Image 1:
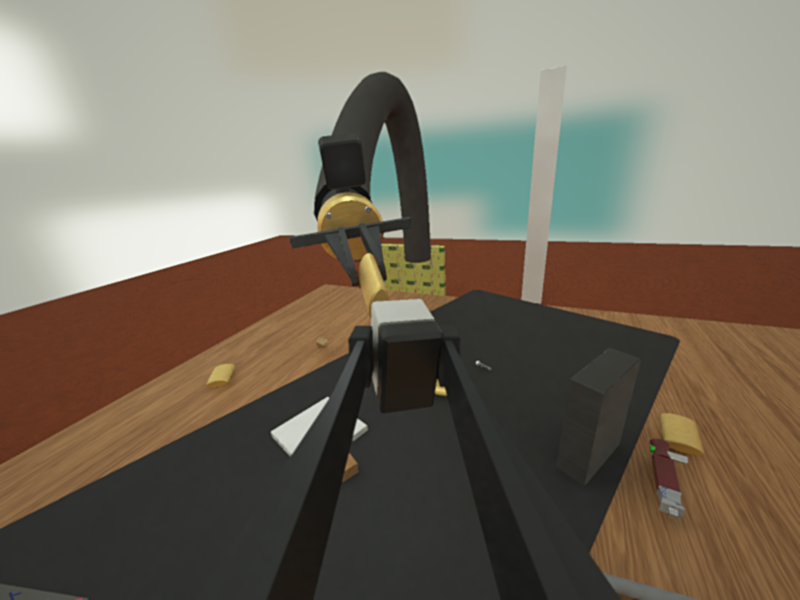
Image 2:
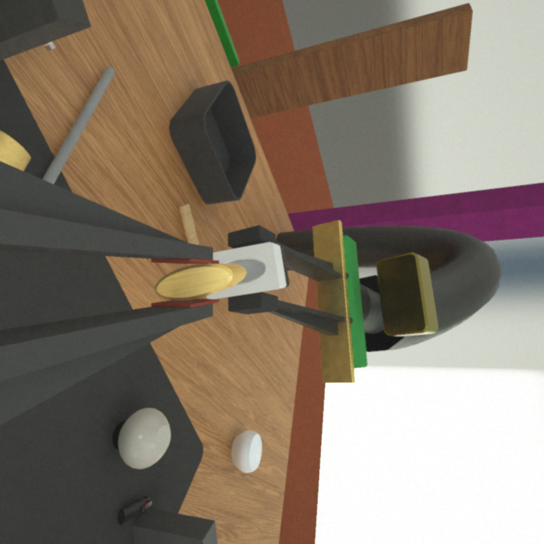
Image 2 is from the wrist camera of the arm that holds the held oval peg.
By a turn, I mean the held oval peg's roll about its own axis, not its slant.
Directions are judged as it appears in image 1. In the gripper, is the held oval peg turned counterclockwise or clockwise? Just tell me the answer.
Clockwise
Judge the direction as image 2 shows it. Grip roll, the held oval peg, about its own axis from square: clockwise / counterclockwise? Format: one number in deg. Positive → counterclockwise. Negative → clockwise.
12.3
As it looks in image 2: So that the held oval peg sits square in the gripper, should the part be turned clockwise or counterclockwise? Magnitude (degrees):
12.3° clockwise
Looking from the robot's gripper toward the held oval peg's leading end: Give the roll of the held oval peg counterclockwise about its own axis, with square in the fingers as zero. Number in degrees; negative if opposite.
12.3
